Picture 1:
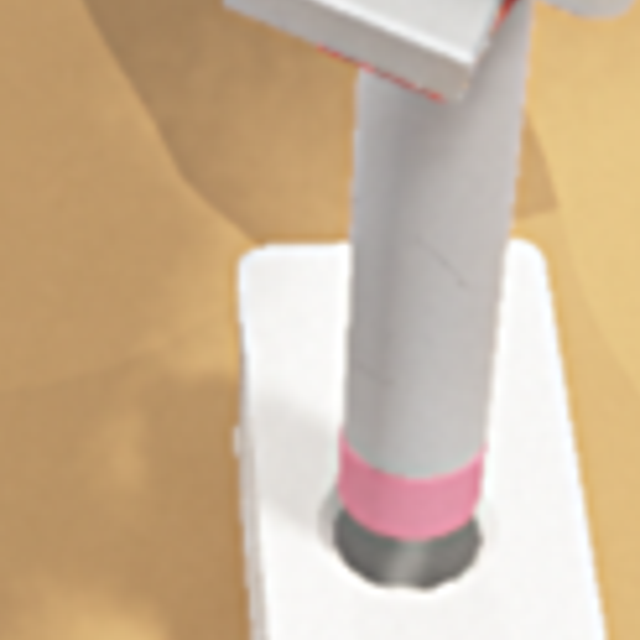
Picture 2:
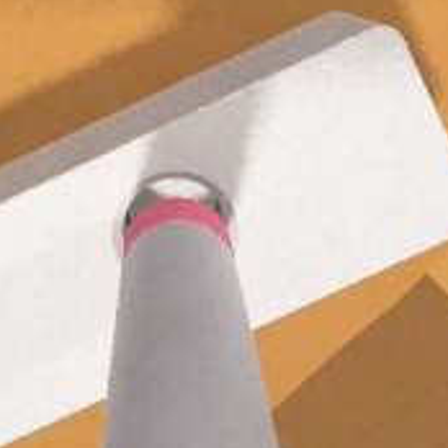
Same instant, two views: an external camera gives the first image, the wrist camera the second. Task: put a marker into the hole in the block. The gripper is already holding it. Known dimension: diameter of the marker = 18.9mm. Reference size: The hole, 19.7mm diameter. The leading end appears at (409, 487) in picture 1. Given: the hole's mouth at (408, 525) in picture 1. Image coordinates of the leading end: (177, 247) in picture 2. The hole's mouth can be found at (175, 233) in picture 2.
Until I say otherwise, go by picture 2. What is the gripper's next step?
It's lined up and straight, so guide it straight in.
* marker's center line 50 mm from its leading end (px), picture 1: (432, 203)
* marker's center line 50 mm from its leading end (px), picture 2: (186, 414)
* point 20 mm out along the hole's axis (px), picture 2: (181, 276)
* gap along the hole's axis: 7 mm
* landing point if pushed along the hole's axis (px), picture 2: (175, 233)
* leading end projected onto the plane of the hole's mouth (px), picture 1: (407, 525)
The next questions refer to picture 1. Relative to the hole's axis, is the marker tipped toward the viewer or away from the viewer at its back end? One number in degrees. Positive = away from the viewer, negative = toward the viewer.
-1.9
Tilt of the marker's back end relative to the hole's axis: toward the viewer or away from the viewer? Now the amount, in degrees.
toward, 1.9°
